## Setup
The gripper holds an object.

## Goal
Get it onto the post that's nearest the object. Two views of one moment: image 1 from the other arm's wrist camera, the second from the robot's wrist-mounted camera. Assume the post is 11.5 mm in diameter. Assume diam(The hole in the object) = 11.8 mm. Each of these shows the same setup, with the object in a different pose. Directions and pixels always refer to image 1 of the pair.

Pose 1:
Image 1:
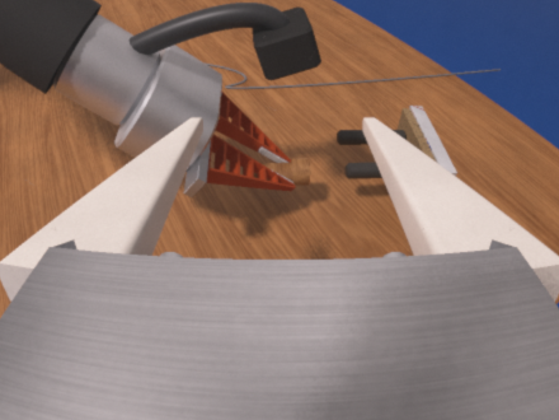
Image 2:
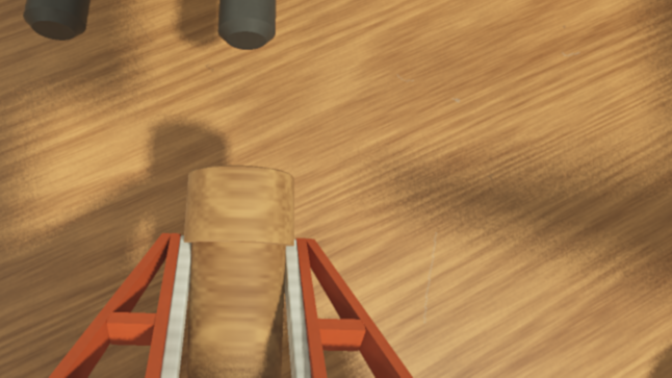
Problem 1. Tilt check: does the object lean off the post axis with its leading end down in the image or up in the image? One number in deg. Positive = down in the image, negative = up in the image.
0
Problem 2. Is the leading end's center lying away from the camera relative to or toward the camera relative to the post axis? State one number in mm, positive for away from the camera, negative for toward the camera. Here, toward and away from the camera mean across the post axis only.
0.0
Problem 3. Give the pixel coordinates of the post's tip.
(346,170)
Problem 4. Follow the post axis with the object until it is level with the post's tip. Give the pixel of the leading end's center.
(346,170)

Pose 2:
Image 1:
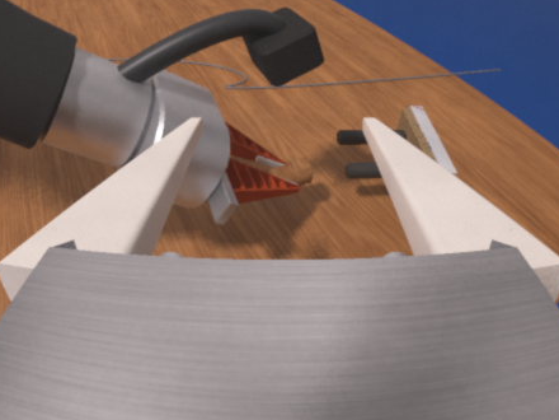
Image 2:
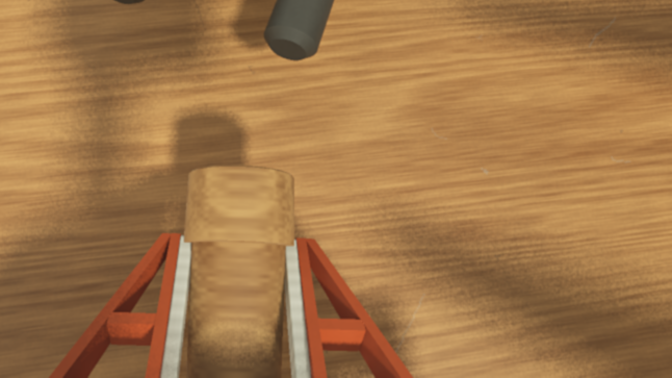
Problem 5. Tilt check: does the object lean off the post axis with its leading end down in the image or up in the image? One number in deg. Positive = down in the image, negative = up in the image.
-13
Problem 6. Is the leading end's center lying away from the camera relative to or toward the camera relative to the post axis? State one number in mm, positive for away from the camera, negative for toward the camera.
-1.2
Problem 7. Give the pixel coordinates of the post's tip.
(346,170)
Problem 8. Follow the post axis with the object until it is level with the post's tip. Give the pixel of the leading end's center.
(346,169)
